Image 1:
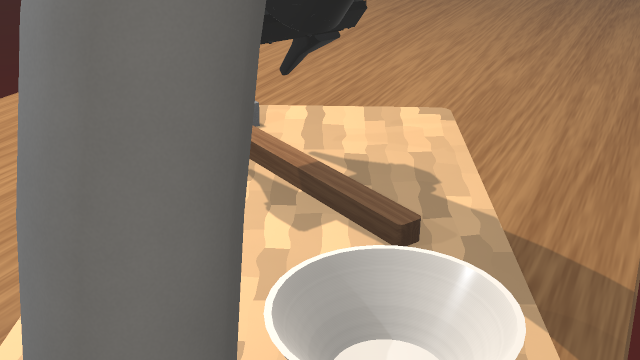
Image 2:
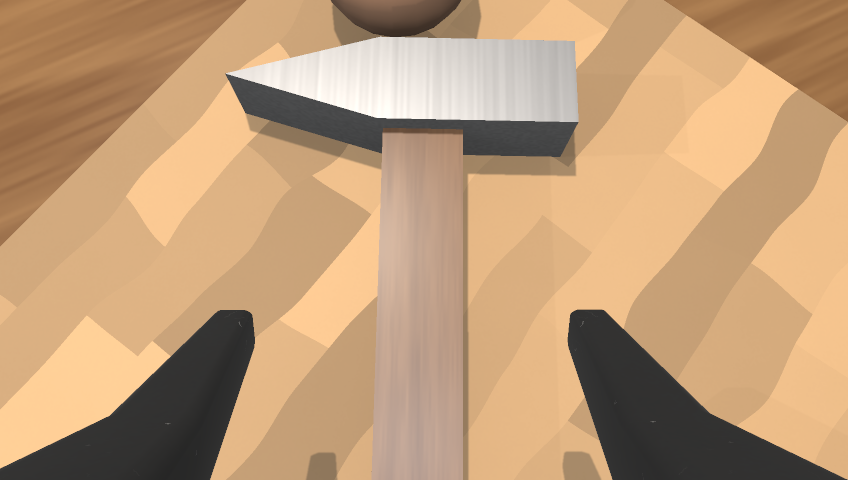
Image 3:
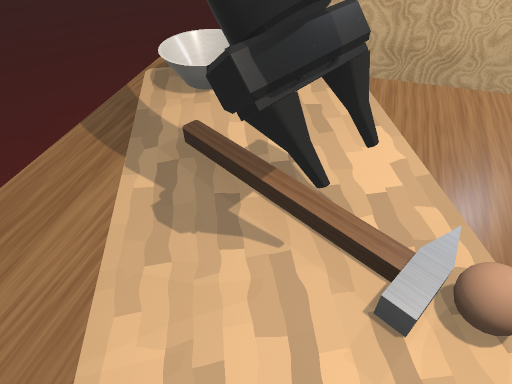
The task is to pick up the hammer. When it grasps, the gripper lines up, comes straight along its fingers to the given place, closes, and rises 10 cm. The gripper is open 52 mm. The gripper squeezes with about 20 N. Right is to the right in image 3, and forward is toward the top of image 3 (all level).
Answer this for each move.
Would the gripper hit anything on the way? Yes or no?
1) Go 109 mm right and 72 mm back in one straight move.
No
